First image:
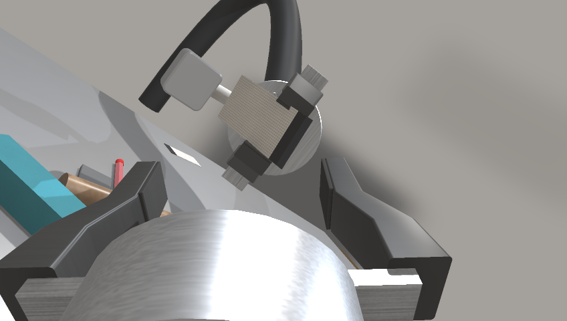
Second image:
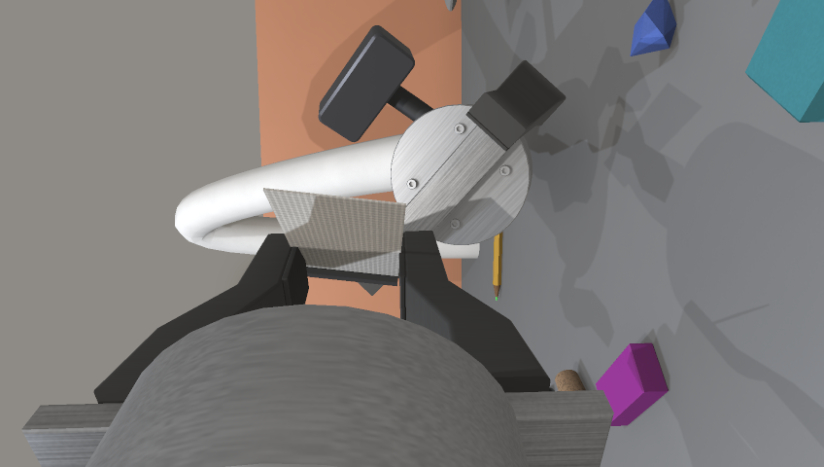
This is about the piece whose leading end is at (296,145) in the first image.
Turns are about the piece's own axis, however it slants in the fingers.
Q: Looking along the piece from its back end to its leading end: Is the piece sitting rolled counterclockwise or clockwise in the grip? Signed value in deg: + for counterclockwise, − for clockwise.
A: -7

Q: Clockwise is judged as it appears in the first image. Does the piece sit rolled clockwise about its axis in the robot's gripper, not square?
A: No

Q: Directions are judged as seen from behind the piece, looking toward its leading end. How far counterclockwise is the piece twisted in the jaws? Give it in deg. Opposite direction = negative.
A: -7
